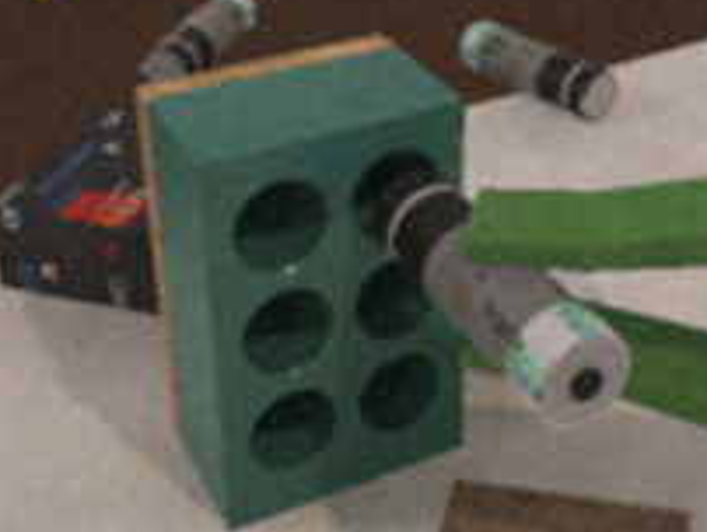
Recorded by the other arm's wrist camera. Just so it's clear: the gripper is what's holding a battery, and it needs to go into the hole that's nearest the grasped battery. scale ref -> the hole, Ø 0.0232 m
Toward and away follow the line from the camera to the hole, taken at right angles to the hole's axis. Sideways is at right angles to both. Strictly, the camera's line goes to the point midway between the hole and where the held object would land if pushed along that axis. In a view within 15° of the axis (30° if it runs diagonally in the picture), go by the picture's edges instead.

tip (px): (412, 208)
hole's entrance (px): (397, 196)
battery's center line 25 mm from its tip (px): (465, 262)
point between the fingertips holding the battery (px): (470, 274)
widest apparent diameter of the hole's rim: 99 px
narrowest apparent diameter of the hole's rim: 76 px
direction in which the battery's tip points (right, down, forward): [-0.46, -0.37, 0.80]
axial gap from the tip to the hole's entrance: 8 mm
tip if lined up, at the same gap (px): (413, 211)
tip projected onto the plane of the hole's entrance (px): (396, 193)
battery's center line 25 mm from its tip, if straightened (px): (466, 261)
